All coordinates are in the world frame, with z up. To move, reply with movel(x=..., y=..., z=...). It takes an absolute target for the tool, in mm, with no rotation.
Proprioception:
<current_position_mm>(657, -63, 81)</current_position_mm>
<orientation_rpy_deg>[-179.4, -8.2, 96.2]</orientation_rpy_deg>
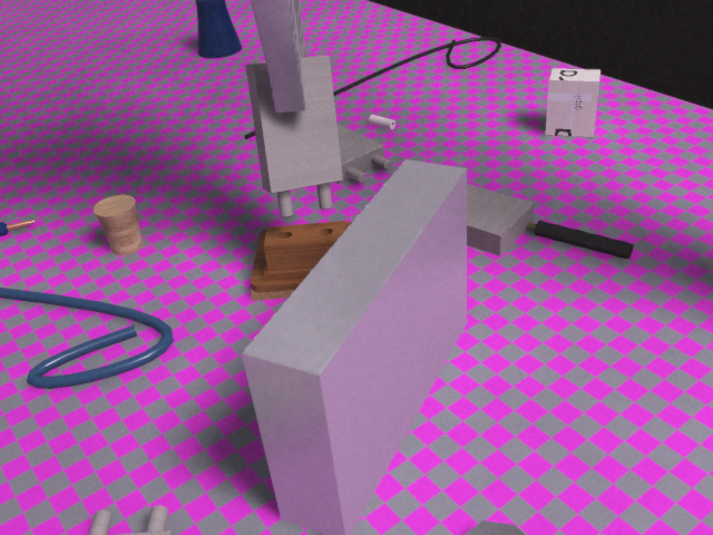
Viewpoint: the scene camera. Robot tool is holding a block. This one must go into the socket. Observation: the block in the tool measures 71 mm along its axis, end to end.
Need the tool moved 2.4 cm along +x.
movel(x=681, y=-63, z=81)
